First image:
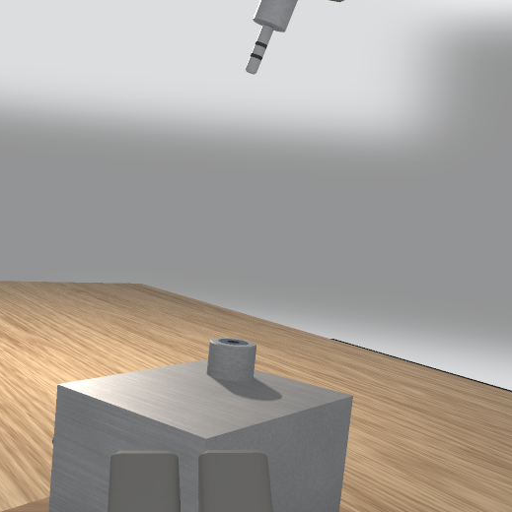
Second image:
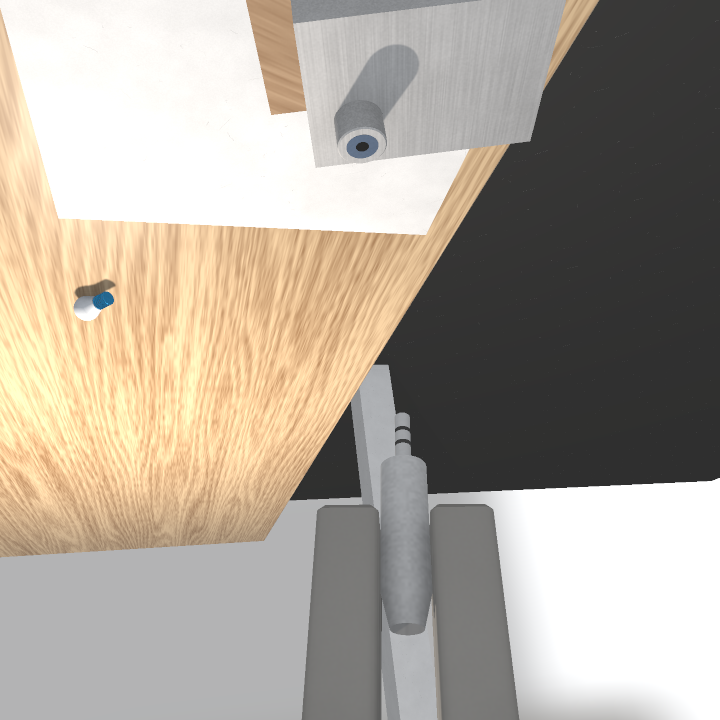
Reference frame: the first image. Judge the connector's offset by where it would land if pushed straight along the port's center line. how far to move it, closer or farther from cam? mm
closer, 2.2 mm
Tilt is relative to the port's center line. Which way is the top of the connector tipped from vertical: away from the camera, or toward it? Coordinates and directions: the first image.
toward
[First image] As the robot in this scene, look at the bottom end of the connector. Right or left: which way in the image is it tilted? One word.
left
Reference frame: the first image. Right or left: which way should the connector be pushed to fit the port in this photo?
It should be pushed to the right.
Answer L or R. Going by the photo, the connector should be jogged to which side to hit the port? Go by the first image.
R
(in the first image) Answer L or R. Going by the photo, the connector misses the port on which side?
L
